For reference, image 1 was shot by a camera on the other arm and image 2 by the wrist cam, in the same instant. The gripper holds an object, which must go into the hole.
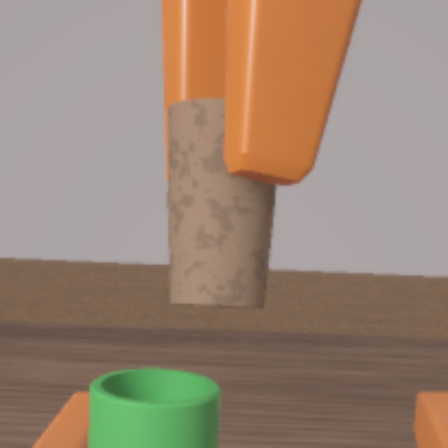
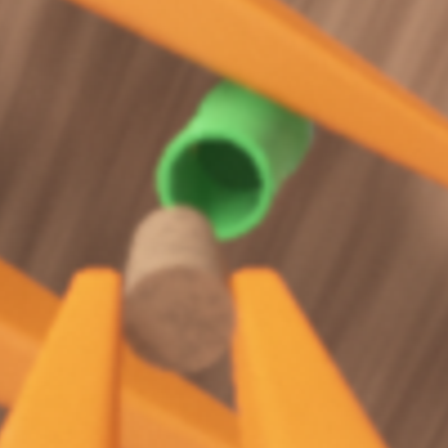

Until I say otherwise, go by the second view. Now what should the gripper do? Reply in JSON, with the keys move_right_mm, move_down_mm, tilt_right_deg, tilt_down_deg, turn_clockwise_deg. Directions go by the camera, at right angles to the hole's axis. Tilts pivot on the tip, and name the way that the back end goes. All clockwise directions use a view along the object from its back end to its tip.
{"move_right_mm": 3.9, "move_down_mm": -7.3, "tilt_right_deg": -12, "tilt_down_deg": -5, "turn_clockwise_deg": 0}
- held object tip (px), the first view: (217, 305)
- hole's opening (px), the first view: (155, 385)
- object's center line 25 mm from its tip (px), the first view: (224, 125)
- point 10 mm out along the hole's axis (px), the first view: (158, 316)
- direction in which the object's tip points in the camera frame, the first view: [-0.04, 1.00, -0.01]
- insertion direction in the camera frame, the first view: [-0.05, 0.98, 0.21]
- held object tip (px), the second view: (176, 247)
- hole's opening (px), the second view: (214, 184)
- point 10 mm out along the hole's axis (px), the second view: (204, 199)
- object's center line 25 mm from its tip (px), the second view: (178, 313)
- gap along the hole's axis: 0.012 m
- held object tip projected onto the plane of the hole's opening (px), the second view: (190, 226)
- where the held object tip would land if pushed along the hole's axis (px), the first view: (213, 389)
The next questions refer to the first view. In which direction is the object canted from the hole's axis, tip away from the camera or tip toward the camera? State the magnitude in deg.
toward, 13°
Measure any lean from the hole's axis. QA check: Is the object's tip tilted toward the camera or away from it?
The tip is tilted 13° toward the camera.
